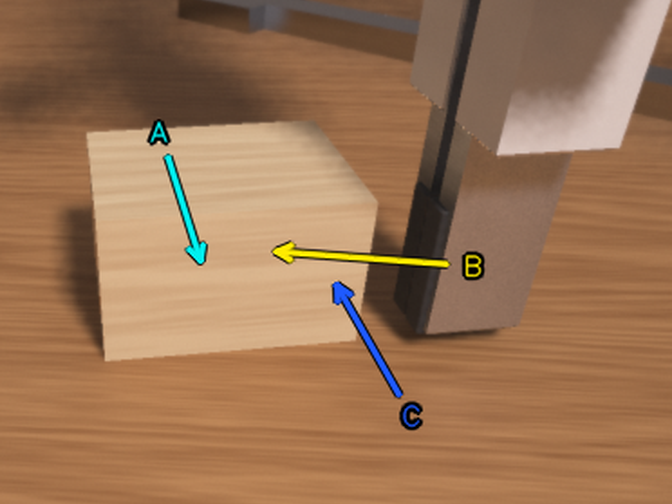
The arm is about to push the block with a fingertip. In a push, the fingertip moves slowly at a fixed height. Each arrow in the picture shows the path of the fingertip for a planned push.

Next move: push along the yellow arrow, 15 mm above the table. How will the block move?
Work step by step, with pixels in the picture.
The push goes from [446, 264] to [276, 251].
In the picture, it goes mostly left.
The center of mass is at [216, 232]. Projected to the push's height, it's at [215, 245].
The push's line passes through the center of mass.
Pushing left, through the center of mass, slides it with almost no turn.
Answer: It slides along with almost no turn.
